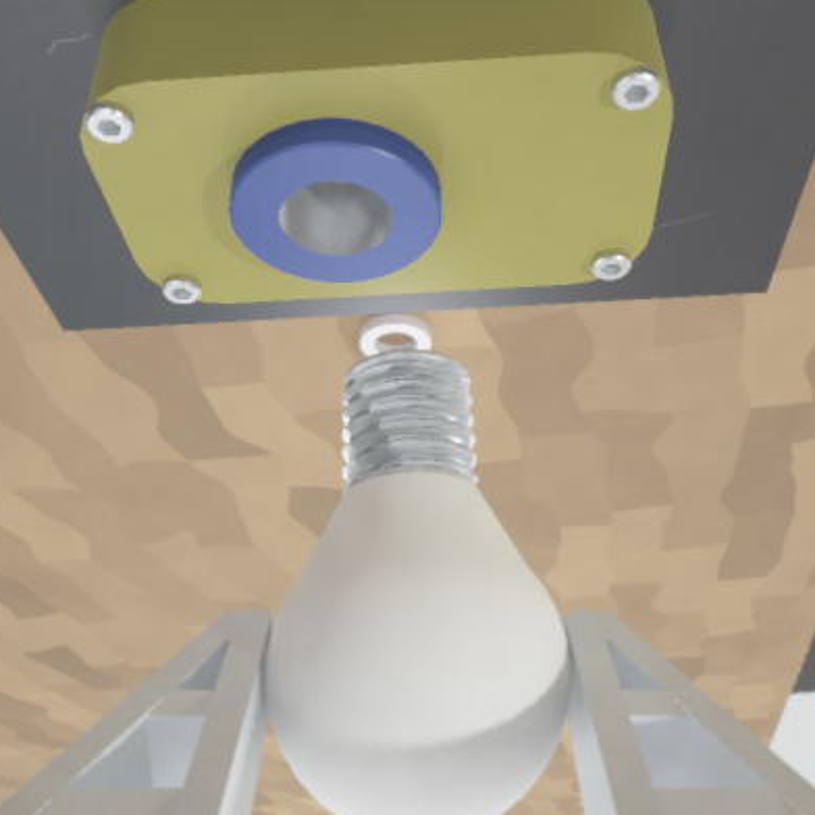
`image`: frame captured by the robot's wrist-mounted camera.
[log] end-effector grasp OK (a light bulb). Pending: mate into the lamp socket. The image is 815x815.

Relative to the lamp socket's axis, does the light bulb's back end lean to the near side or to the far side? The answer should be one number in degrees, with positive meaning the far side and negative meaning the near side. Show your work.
Leading end at (406, 377)
30 mm back along its center line: (417, 660)
If it were straight, that would be at (410, 654)
The difference has a component of 7.3 px to the far side
At about 3.33 px/mm, that's 7.3 / 3.33 = 2.2 mm
Its back end leans asin(2.2 / 30) = 4° that way, so its leading end points to the near side
=> 4

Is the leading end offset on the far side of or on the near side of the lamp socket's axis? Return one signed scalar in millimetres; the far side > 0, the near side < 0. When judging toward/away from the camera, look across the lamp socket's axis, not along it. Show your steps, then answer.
Leading end at (406, 377), lamp socket at (336, 220)
Gap along the axis ≈ 32.6 mm
Pushed straight in, it lands at (403, 159)
Its miss has a component of 61.7 px to the near side
Scale that way ≈ 5.18 px/mm
Offset = 61.7 / 5.18 = 11.9 mm
=> -11.9

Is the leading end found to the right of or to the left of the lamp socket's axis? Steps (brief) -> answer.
Leading end at (406, 377), lamp socket at (336, 220)
Gap along the axis ≈ 32.6 mm
Pushed straight in, it lands at (403, 159)
Its miss has a component of 66.4 px right
Scale that way ≈ 7.6 px/mm
Offset = 66.4 / 7.6 = 8.7 mm
=> right

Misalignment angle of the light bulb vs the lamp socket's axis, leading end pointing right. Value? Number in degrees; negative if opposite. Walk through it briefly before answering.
Leading end at (406, 377)
30 mm back along its center line: (417, 660)
If it were straight, that would be at (410, 654)
The difference has a component of 8.6 px right
At about 10.77 px/mm, that's 8.6 / 10.77 = 0.8 mm
Its back end leans asin(0.8 / 30) = 2° that way, so its leading end points left
=> -2
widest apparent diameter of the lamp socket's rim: 113 px
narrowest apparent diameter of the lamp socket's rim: 74 px
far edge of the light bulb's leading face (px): (403, 404)
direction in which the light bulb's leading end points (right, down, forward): [-0.04, -0.86, 0.51]
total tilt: 4 deg
